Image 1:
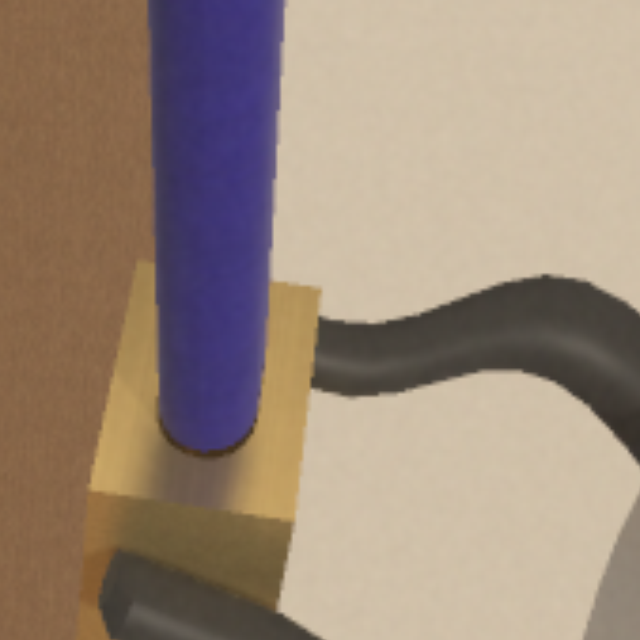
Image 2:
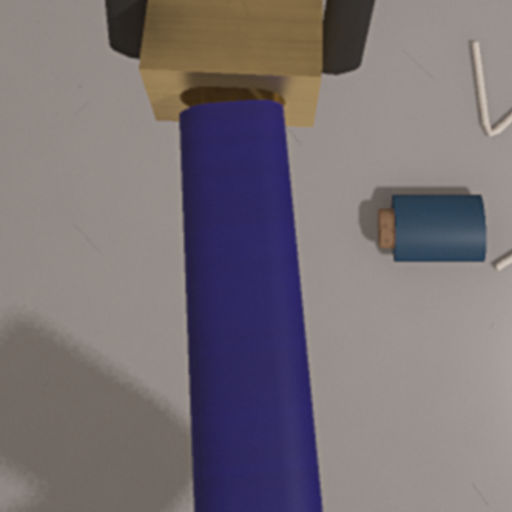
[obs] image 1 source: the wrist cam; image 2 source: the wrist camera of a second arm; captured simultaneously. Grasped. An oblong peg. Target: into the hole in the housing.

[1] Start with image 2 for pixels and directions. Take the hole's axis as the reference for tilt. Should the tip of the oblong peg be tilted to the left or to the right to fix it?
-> The tip should be tilted to the right.
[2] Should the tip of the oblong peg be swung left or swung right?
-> It should be swung right.
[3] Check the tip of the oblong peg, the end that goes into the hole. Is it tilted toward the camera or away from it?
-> Toward the camera
